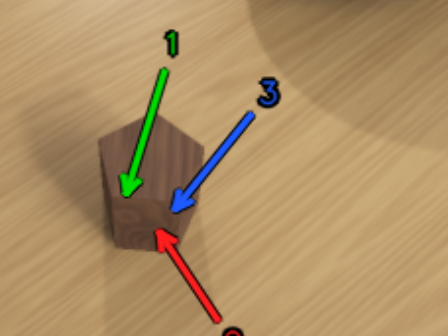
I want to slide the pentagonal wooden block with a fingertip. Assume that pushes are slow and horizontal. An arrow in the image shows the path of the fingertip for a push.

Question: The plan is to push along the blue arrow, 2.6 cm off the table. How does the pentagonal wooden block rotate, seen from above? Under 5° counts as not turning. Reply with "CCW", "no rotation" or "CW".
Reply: CW
